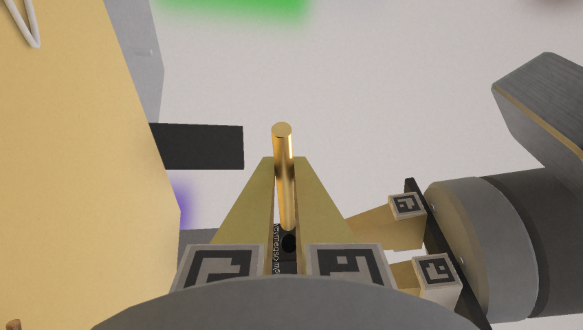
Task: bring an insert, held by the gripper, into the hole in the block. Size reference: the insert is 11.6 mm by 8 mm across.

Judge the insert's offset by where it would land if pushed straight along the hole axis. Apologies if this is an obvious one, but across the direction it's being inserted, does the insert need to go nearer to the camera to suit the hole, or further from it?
nearer
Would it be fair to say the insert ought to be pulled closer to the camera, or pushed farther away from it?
pulled
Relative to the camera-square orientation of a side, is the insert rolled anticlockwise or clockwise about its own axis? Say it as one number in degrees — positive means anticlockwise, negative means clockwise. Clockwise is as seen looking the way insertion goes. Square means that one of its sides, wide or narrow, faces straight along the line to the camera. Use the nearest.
-1
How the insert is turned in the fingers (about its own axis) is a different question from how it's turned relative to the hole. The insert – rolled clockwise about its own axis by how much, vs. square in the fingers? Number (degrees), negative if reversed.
-2
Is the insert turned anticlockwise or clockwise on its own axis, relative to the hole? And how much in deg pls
anticlockwise, 2°
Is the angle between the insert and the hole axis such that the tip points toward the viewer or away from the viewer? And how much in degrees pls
away, 1°
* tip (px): [287, 222]
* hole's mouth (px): [289, 242]
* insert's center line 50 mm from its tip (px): [282, 140]
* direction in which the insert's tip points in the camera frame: [0.04, 0.77, 0.64]
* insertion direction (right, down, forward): [0.05, 0.77, 0.63]
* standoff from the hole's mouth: 12.0 mm
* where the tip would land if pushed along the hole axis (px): [289, 236]
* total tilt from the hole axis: 1°
